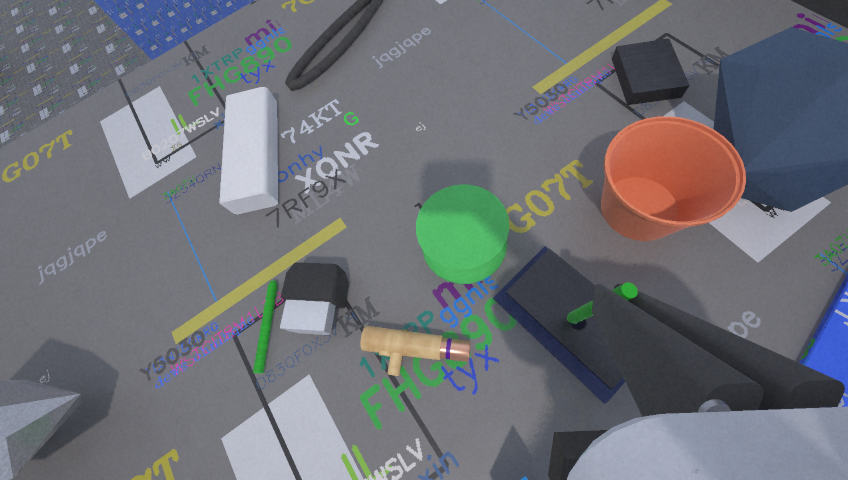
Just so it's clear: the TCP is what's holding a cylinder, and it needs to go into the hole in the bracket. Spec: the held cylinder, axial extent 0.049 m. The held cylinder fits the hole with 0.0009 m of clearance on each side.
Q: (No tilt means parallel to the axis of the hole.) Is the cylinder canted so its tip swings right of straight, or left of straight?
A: Left
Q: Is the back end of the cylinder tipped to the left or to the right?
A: right
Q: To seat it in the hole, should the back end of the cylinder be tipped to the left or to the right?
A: left
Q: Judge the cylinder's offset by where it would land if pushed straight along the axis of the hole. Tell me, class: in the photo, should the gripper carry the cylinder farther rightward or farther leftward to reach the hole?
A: It should carry it farther rightward.
